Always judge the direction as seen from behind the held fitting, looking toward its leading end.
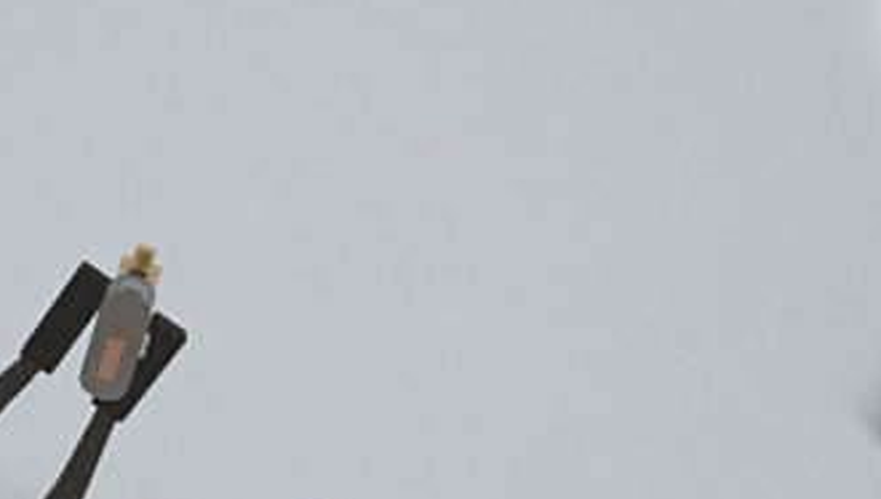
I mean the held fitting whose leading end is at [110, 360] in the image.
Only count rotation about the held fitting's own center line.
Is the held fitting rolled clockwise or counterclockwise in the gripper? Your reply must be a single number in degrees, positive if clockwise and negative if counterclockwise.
18

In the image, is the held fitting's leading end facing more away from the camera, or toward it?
toward
